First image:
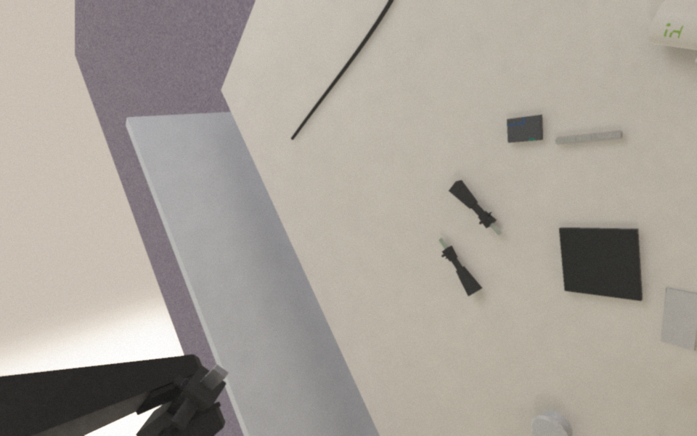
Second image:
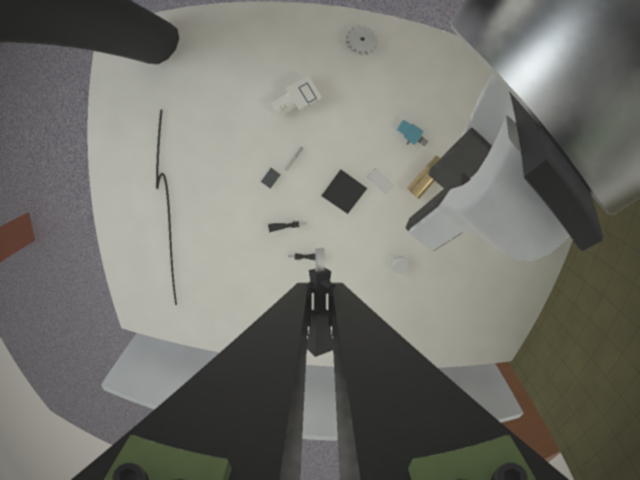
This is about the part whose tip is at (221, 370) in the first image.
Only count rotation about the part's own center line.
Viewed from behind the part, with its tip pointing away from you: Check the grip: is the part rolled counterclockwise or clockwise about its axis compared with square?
clockwise
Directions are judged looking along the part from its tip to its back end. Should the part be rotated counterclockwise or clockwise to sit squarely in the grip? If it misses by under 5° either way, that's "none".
clockwise
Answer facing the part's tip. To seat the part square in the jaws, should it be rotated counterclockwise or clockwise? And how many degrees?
32° clockwise
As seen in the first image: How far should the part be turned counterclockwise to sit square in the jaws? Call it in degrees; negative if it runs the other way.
-32
